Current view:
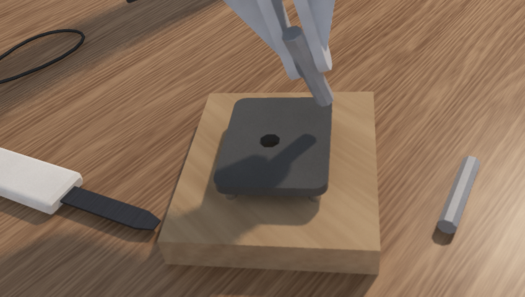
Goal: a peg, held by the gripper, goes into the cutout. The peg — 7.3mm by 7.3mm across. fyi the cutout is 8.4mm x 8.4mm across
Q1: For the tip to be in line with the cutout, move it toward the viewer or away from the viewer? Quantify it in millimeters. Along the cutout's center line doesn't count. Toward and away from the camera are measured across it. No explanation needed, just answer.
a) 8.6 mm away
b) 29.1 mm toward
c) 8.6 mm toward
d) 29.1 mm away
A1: c
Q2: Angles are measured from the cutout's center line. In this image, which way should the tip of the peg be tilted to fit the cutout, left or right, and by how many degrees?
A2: Left, 17 degrees
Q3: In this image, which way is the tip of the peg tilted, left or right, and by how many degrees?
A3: Right, 17 degrees
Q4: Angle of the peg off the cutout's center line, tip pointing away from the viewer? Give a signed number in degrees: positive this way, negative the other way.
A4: 13
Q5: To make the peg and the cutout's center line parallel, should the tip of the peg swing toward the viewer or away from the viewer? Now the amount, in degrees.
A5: toward, 13 degrees
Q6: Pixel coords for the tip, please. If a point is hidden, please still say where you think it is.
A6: (325, 99)
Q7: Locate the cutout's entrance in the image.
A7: (269, 140)
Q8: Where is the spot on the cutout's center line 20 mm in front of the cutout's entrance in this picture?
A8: (264, 103)
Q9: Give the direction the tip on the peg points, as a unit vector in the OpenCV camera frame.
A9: [0.40, 0.52, 0.76]
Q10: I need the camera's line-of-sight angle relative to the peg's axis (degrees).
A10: 42 degrees
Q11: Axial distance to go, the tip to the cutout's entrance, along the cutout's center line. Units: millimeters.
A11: 12.6 mm
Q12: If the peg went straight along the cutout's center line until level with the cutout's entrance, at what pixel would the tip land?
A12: (326, 122)
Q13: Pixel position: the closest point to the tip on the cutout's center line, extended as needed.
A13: (266, 117)
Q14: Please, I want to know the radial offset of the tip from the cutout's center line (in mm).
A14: 26.2 mm
